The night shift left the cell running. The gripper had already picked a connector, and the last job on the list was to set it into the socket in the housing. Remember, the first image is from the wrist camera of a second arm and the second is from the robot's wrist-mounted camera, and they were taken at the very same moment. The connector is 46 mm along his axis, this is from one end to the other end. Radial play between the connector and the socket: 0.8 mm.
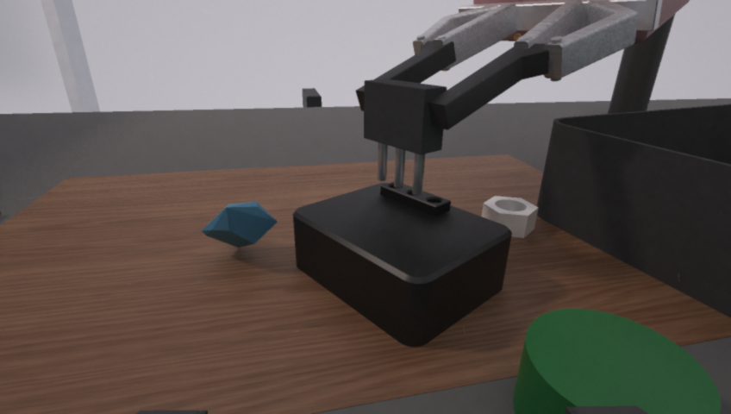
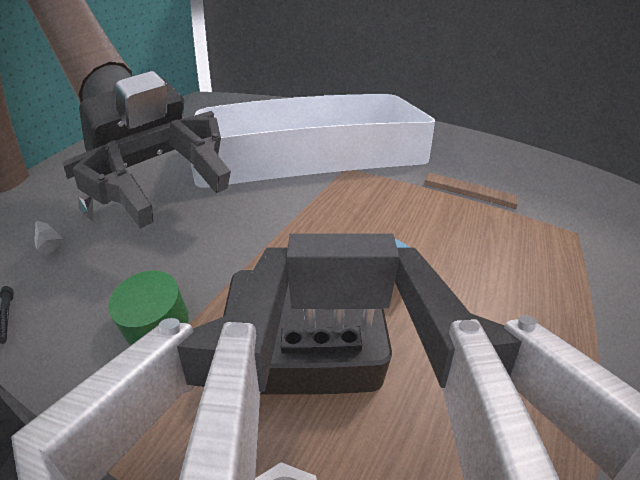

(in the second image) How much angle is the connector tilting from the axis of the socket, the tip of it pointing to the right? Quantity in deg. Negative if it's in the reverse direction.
0
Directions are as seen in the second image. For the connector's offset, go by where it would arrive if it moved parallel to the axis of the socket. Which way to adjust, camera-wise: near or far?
Near.
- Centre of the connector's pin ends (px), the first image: (398, 186)
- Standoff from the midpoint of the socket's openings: 2 mm
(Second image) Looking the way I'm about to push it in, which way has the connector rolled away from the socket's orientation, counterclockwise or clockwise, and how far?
Clockwise, 2°.
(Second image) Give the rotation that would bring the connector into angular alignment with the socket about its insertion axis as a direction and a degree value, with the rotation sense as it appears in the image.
anticlockwise 2 deg
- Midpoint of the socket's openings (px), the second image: (321, 336)
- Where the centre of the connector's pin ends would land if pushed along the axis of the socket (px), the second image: (337, 330)
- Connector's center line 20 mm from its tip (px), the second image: (340, 297)
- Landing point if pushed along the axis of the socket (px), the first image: (398, 189)
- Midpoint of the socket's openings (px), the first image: (414, 192)
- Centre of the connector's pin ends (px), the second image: (338, 328)
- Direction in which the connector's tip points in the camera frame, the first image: [-0.01, 0.91, 0.40]
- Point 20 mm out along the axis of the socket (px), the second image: (321, 306)
